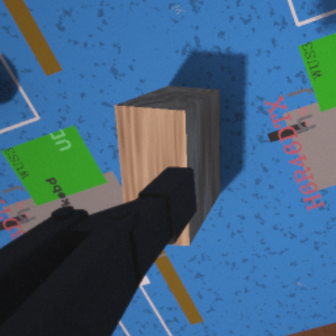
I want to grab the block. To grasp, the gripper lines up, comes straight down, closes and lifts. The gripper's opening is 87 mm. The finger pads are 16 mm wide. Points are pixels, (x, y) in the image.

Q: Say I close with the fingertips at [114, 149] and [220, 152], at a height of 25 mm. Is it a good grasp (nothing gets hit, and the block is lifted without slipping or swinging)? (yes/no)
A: yes
